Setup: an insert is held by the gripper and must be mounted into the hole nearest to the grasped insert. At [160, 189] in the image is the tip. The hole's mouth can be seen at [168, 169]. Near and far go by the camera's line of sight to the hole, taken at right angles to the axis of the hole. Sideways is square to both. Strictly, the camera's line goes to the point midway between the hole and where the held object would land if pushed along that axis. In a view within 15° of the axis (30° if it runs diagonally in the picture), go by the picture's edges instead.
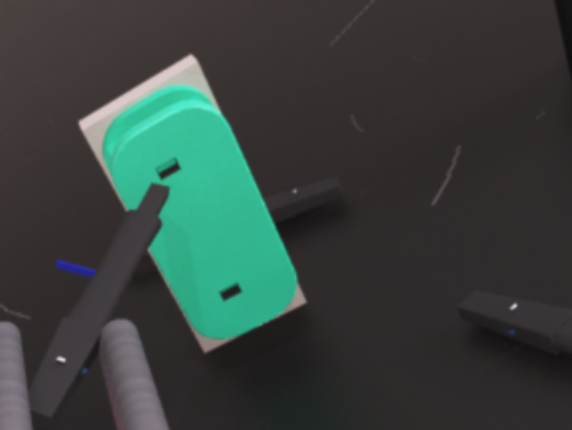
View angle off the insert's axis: 38.2 degrees
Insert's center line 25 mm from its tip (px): [116, 269]

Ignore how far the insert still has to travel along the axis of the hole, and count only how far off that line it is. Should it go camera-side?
Yes.

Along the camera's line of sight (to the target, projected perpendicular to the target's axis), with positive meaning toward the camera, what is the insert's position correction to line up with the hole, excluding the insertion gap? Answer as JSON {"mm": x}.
{"mm": 1.4}

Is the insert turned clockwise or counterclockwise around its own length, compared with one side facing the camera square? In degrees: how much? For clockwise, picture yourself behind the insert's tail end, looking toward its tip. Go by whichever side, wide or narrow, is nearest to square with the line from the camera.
17.2 degrees counterclockwise
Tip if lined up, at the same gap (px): [171, 175]

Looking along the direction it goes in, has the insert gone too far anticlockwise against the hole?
No

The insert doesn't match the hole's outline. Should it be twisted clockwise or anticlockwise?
anticlockwise
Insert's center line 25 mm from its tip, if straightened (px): [190, 245]
